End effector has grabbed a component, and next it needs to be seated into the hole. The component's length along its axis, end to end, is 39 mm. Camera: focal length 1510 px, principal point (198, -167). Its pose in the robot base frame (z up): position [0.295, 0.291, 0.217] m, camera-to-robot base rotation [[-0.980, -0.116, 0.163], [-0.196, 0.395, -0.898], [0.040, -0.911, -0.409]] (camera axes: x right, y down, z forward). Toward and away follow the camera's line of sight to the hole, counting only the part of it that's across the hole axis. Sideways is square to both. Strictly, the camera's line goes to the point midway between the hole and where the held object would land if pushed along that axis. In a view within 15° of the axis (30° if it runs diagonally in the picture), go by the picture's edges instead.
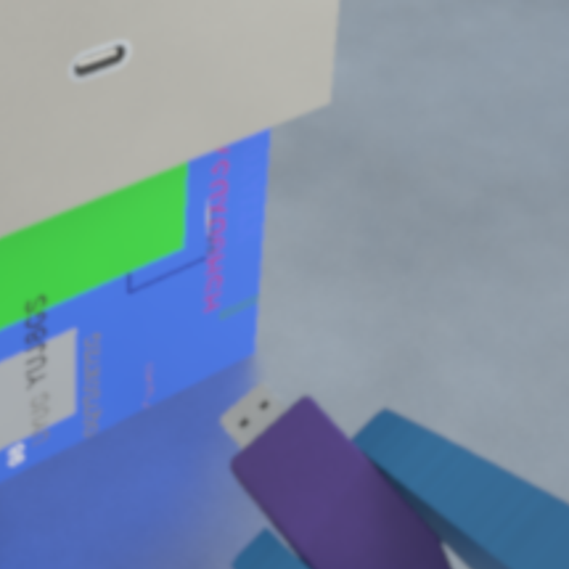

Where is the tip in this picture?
(242, 402)
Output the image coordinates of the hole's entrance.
(100, 60)
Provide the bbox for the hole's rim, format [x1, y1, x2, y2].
[74, 45, 125, 76]
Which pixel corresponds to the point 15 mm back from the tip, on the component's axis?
(308, 479)
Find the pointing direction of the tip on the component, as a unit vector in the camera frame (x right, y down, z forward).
[-0.56, -0.41, 0.72]
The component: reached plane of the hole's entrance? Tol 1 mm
No
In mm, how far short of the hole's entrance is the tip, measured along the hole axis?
38.8 mm
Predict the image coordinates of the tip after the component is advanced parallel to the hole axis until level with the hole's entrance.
(93, 248)
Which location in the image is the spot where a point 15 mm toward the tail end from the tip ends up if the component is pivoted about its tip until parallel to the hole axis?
(311, 473)
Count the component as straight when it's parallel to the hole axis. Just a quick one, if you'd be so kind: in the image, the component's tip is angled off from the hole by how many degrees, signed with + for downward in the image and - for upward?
-3°
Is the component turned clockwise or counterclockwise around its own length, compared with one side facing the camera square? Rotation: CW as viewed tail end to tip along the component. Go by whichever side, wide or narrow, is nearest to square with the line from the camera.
Clockwise
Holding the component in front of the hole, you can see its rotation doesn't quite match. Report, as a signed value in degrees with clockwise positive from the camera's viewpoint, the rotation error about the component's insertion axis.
-25 degrees
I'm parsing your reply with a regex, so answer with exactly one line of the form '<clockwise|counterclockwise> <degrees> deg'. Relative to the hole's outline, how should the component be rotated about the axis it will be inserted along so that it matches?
clockwise 25 deg
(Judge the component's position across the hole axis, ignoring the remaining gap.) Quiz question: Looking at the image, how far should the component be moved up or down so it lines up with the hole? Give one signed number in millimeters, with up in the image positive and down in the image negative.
+21.2 mm
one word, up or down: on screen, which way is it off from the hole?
down
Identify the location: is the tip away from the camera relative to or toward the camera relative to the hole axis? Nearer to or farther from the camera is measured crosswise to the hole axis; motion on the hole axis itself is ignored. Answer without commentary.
Away
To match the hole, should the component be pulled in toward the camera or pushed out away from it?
Pulled in
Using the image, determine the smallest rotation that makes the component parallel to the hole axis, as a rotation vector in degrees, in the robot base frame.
[2, 2, 2]
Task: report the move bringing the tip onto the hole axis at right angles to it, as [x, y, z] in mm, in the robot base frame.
[-0.5, -0.5, 34.6]
